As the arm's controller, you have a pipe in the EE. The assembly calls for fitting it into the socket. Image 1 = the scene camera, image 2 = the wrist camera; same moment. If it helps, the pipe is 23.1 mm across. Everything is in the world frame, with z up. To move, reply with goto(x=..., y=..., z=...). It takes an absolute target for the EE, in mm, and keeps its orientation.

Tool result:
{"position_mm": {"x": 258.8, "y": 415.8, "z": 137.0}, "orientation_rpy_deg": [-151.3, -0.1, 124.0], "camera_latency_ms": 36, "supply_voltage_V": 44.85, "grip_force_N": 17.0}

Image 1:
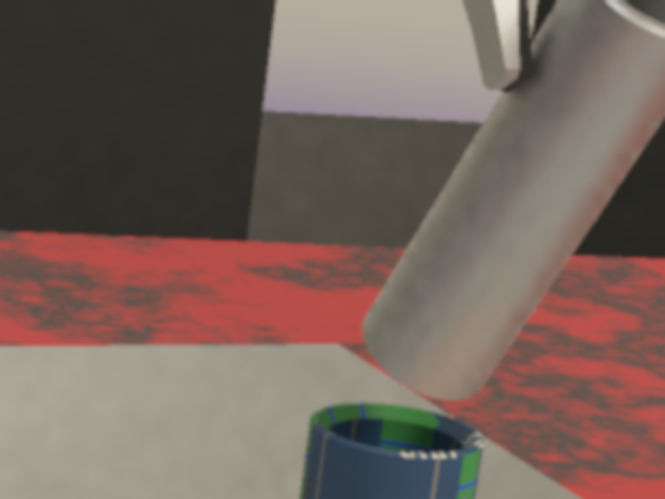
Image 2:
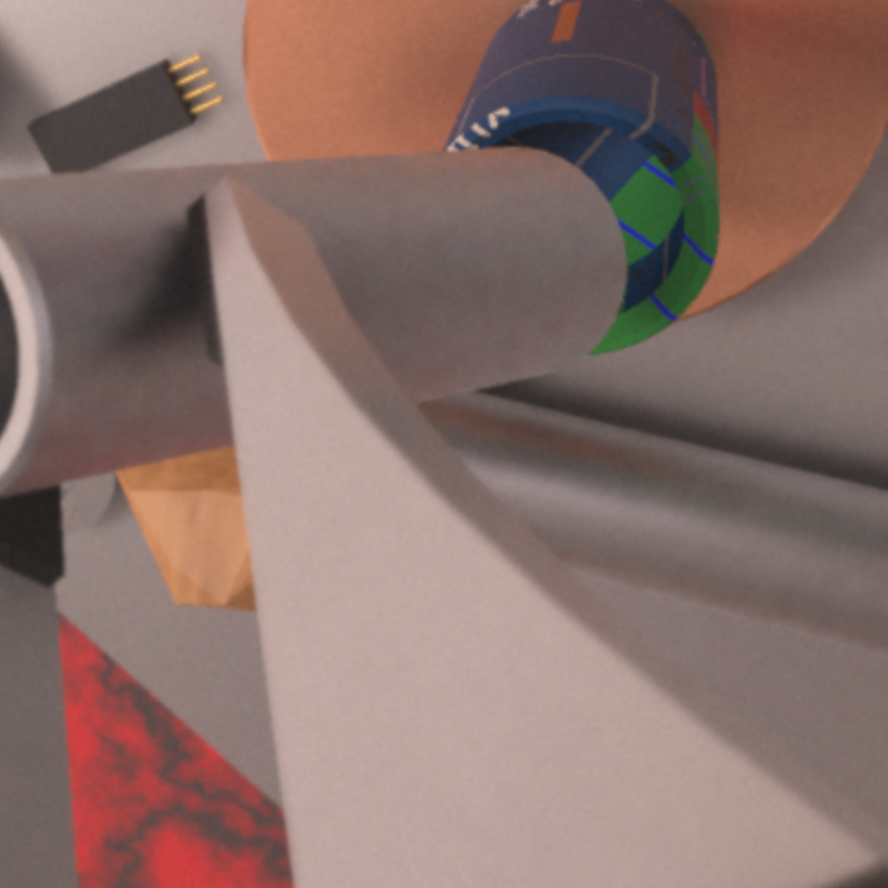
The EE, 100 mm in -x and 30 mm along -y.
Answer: goto(x=158.8, y=385.8, z=137.0)
